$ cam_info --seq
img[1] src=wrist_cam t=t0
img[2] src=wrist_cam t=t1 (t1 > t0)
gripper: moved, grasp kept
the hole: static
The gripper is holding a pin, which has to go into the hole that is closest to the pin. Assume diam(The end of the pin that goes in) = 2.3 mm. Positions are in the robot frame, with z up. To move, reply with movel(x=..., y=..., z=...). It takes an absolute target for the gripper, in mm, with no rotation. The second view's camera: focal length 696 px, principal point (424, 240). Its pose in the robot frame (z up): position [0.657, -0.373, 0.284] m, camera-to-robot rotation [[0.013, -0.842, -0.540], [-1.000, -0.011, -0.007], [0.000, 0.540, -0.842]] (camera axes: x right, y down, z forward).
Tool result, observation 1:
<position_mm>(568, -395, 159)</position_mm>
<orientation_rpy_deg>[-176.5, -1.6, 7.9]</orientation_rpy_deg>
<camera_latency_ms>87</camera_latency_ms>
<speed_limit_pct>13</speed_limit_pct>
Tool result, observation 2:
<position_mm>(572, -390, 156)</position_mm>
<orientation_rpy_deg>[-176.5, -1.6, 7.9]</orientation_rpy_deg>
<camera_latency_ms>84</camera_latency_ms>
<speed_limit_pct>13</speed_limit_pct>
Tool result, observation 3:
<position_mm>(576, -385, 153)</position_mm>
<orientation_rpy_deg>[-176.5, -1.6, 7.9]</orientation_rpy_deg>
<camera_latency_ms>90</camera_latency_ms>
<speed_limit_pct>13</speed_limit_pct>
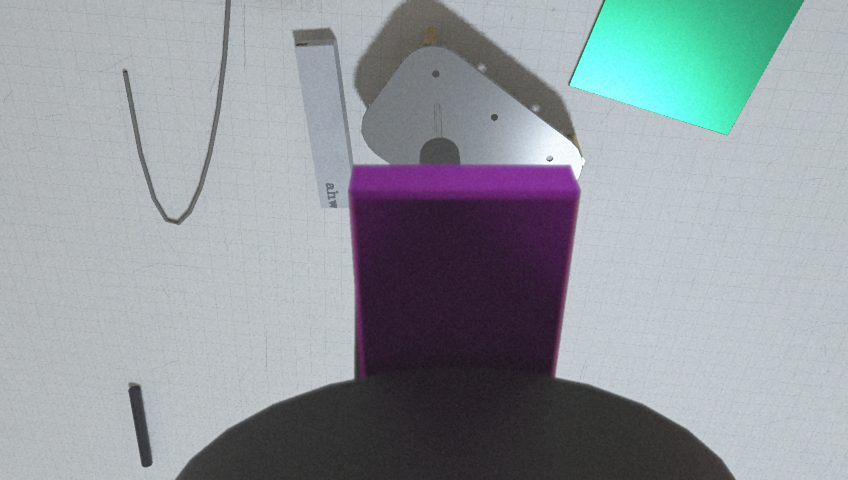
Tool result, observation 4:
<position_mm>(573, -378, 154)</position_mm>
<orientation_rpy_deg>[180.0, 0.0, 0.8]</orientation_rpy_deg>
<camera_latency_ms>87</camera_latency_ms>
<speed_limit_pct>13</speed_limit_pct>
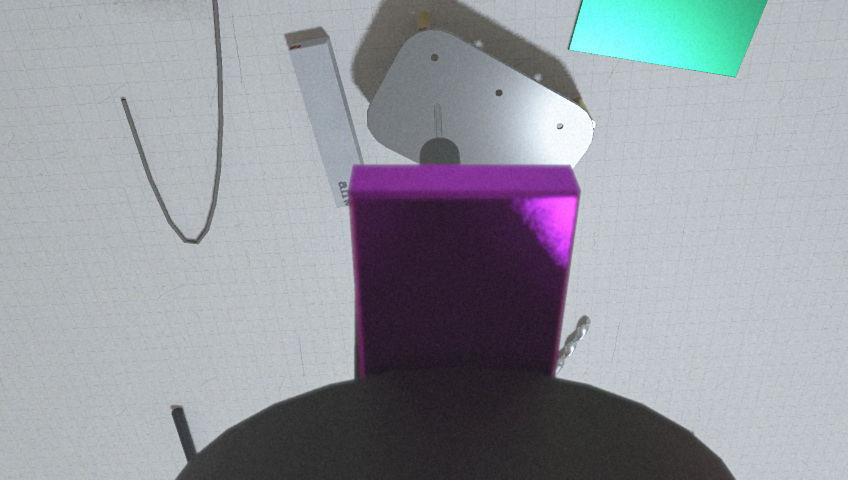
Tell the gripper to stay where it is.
movel(x=573, y=-378, z=154)
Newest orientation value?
[180.0, 0.0, 0.8]
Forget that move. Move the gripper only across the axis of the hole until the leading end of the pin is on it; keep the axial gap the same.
movel(x=573, y=-378, z=154)
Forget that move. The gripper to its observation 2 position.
movel(x=572, y=-390, z=156)
